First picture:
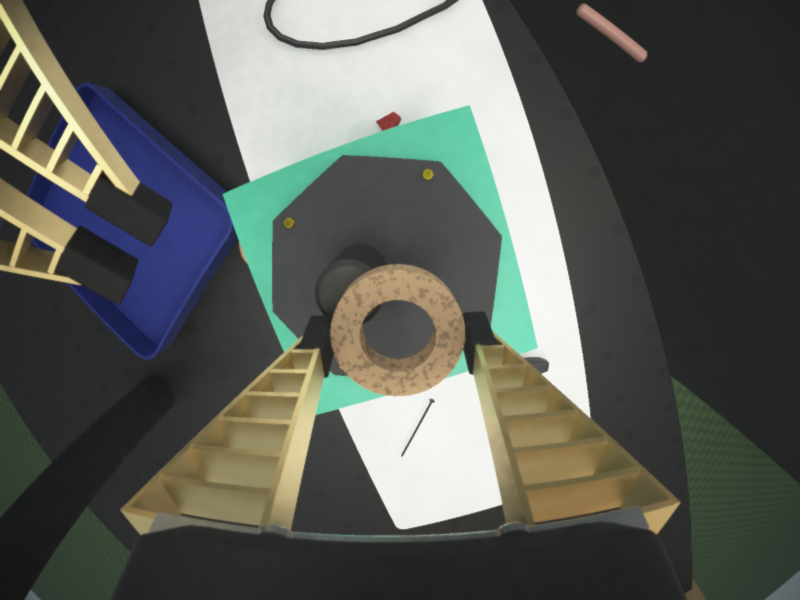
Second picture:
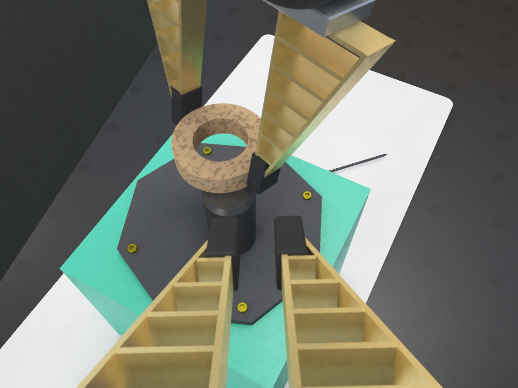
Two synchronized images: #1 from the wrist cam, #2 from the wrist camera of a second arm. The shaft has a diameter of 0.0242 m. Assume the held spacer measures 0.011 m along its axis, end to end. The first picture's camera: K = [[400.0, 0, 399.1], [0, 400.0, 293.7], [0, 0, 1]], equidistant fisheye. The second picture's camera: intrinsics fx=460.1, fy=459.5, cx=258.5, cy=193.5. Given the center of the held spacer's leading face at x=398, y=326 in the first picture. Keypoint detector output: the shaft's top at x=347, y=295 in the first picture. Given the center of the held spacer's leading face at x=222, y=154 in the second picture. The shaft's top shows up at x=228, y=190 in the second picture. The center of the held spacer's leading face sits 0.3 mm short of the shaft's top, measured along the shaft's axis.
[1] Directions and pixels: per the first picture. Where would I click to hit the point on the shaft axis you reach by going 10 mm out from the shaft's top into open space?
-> x=343, y=303

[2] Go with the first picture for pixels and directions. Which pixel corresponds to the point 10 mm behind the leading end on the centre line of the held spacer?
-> x=397, y=336

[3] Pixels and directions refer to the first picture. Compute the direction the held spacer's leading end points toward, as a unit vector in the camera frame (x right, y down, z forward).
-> [0.00, -0.25, 0.97]

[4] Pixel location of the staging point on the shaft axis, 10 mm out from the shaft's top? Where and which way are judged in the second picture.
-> x=227, y=177

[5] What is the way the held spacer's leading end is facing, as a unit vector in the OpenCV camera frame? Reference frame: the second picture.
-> [0.01, 0.54, 0.84]

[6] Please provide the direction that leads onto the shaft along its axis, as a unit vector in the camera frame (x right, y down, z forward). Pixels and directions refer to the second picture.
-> [0.00, 0.54, 0.84]

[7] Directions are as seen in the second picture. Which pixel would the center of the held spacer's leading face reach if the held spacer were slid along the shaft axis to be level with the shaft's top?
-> x=222, y=154

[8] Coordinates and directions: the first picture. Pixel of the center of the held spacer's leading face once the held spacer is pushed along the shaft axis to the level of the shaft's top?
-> x=398, y=325

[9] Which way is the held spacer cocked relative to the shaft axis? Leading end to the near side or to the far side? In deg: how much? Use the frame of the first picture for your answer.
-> 0°

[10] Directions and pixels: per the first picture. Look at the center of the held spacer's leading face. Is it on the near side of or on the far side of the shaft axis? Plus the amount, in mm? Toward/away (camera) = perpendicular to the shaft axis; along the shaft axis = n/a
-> far side, 6.7 mm

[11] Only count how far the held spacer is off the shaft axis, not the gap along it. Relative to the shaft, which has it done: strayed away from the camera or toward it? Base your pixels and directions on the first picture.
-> away
